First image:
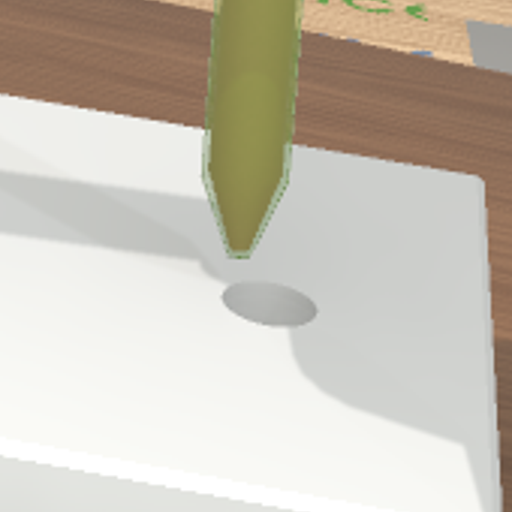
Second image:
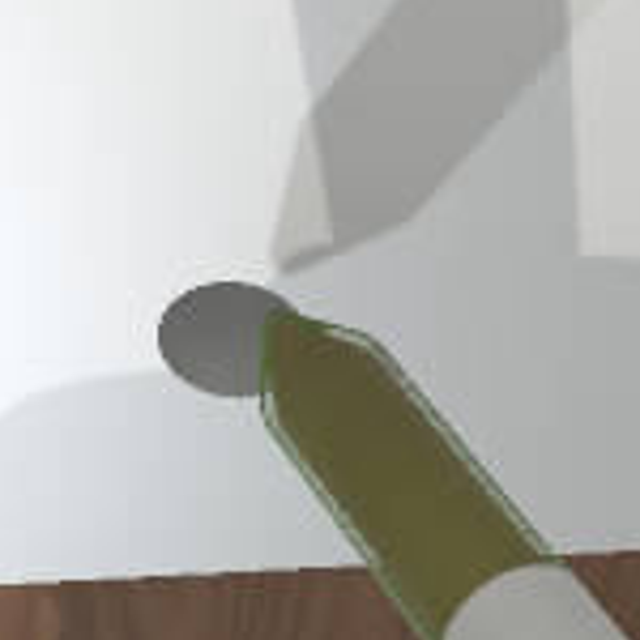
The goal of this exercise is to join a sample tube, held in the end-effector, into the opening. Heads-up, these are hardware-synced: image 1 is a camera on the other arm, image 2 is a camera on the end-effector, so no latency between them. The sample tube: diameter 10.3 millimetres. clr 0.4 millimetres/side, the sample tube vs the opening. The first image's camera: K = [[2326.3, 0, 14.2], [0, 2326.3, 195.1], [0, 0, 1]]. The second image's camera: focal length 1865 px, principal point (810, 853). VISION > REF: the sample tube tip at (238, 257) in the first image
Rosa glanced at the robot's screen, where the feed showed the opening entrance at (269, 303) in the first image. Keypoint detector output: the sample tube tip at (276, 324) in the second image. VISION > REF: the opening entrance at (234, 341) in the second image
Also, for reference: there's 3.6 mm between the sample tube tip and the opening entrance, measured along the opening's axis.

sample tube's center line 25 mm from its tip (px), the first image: (255, 44)
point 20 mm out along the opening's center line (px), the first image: (298, 147)
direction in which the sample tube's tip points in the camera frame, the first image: [-0.07, 1.00, 0.07]
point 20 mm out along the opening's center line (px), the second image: (247, 526)
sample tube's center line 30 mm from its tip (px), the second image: (461, 561)
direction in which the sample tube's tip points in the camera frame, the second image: [-0.55, -0.67, 0.50]
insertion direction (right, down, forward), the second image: [-0.22, -0.81, 0.55]
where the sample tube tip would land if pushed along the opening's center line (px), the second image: (273, 293)
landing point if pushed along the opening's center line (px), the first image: (233, 284)
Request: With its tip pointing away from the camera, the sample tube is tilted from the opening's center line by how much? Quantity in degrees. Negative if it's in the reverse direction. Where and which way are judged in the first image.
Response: -21
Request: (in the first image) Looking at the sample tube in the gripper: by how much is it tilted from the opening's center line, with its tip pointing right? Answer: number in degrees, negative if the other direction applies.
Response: 6
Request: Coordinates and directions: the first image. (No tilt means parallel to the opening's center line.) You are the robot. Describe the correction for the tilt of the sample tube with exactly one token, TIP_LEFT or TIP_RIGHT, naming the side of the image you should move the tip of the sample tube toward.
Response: TIP_LEFT
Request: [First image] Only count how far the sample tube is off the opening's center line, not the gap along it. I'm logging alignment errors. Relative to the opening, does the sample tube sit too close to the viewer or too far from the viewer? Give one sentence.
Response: It sits too far from the viewer.
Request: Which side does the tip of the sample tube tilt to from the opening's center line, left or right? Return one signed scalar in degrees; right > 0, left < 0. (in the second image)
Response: -20
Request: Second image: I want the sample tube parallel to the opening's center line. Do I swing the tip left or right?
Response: right
